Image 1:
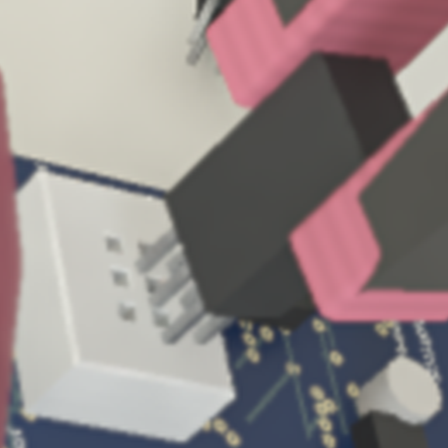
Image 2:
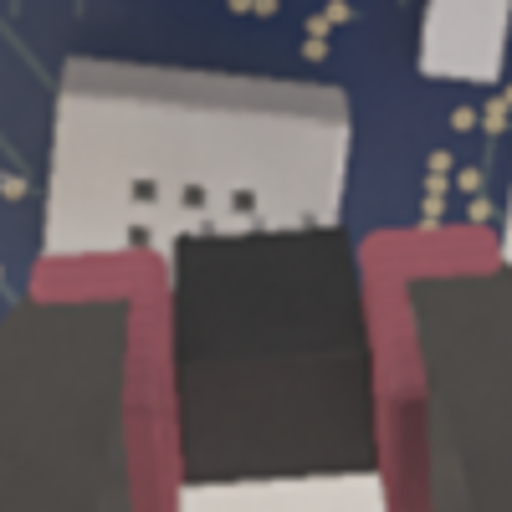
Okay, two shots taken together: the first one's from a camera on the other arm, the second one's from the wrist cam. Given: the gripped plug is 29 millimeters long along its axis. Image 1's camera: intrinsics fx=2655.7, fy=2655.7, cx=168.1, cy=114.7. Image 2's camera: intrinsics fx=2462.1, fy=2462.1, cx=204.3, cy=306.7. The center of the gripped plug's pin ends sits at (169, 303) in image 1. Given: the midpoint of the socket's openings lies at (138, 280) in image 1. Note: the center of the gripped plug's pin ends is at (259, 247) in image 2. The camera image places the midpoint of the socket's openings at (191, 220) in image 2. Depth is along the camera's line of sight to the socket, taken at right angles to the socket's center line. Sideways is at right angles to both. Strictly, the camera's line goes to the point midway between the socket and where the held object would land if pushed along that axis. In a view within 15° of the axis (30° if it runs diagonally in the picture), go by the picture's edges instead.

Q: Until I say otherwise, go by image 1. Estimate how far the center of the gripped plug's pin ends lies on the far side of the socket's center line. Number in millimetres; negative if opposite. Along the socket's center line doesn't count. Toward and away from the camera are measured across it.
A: -3.4
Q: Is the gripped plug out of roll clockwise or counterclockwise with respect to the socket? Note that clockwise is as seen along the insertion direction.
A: counterclockwise
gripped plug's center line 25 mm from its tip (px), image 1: (347, 140)
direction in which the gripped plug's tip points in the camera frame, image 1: [-0.56, 0.56, 0.61]
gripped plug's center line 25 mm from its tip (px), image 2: (274, 393)
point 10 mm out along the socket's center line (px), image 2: (191, 272)
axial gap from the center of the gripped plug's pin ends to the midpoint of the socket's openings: 3.6 mm
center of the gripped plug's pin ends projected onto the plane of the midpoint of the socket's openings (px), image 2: (258, 229)
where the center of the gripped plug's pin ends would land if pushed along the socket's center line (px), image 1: (146, 326)
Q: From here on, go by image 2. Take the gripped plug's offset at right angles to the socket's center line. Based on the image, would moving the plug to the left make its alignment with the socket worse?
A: No
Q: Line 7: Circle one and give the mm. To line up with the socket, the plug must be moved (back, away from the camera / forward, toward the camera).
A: Forward, toward the camera, 0.8 mm
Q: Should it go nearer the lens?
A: Yes
